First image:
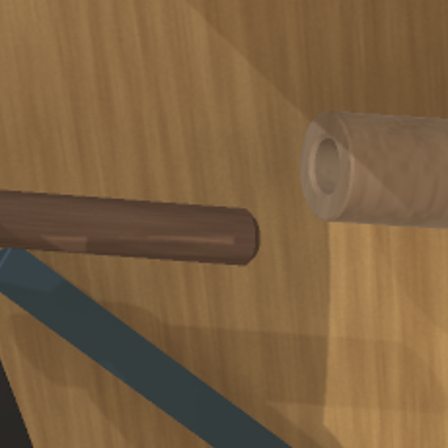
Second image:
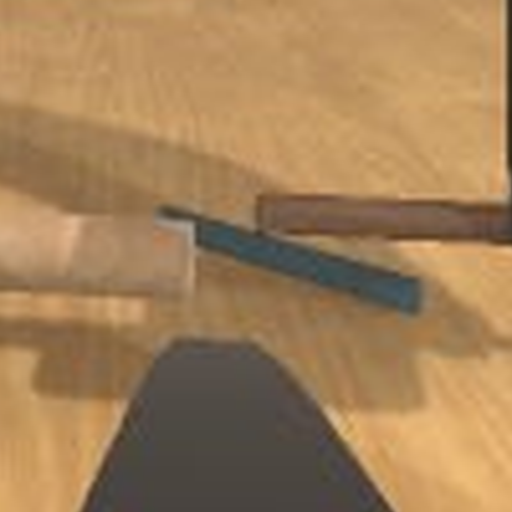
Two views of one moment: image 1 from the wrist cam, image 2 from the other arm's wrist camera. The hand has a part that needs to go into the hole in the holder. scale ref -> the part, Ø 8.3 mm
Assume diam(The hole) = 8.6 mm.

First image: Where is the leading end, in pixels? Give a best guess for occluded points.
[251, 237]
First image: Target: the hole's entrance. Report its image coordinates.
[323, 165]
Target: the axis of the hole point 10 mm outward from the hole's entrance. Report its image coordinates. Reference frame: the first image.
[258, 161]
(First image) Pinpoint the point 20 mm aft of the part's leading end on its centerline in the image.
[116, 227]
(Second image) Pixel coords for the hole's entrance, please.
[188, 261]
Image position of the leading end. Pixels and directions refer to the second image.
[256, 212]
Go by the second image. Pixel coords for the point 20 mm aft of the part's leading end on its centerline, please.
[353, 217]
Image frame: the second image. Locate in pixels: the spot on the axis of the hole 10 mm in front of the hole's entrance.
[237, 263]
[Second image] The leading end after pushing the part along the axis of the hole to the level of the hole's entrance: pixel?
[196, 209]
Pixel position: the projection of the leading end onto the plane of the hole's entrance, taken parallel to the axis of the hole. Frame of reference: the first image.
[336, 242]
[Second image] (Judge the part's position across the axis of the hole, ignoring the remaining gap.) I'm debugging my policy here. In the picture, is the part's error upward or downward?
Upward
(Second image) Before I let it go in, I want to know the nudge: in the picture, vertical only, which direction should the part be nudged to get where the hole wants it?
Down
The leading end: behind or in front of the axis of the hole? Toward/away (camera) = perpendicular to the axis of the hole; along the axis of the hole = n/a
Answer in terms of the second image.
behind
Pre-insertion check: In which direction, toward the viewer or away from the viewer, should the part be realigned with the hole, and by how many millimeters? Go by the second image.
Toward the viewer, 5.5 mm
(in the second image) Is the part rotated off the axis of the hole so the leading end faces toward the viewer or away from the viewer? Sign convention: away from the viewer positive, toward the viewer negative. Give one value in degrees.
0.8
